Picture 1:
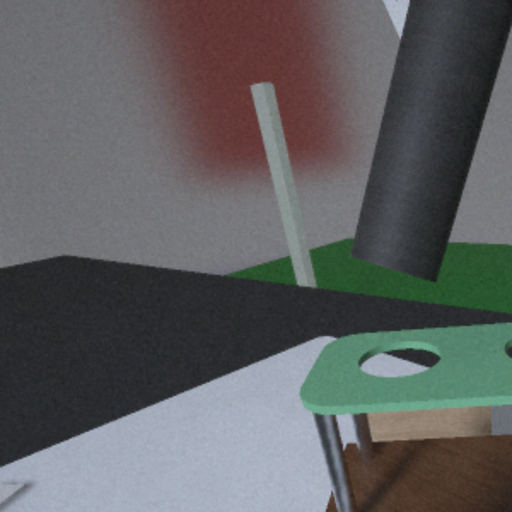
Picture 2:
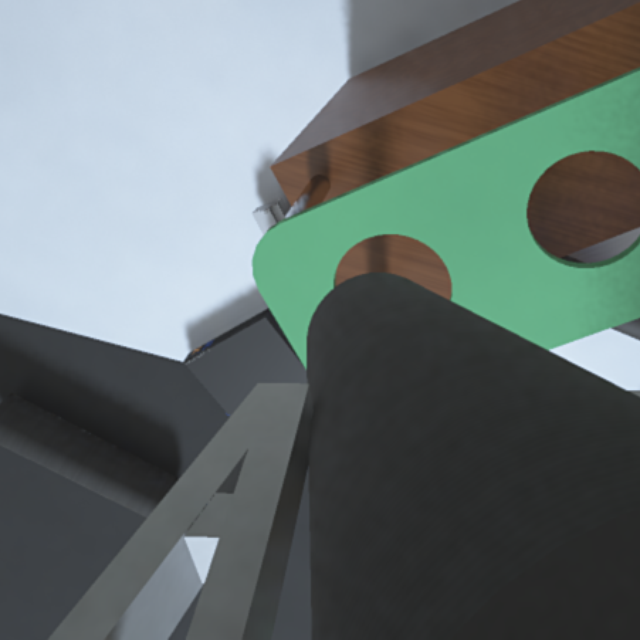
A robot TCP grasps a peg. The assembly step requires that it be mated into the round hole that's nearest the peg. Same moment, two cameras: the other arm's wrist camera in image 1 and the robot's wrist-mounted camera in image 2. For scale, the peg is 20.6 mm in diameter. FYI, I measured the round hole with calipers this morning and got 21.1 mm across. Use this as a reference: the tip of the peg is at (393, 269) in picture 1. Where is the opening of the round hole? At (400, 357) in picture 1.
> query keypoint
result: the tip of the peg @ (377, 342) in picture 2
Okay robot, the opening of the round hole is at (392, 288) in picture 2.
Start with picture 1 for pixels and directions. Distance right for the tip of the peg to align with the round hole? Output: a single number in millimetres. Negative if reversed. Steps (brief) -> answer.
Tip at (393, 269), round hole at (400, 357)
Gap along the axis ≈ 21.4 mm
Pushed straight in, it lands at (404, 354)
Its miss has a component of 4.6 px right
Scale that way ≈ 3.93 px/mm
Offset = 4.6 / 3.93 = 1.2 mm
Answer: -1.2
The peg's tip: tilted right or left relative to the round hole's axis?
Left
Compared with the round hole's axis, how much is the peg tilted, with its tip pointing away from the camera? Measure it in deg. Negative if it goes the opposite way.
-12
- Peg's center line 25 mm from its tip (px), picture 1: (424, 152)
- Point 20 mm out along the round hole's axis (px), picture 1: (389, 278)
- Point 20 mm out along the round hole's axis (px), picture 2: (379, 350)
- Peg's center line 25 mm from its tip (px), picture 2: (400, 379)
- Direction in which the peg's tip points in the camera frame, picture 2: [-0.19, 0.02, 0.98]
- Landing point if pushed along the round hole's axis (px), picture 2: (392, 277)
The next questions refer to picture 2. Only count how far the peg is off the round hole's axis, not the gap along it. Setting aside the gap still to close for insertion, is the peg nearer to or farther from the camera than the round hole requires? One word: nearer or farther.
nearer
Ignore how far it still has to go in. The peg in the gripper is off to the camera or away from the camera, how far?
To the camera, 2.2 mm.
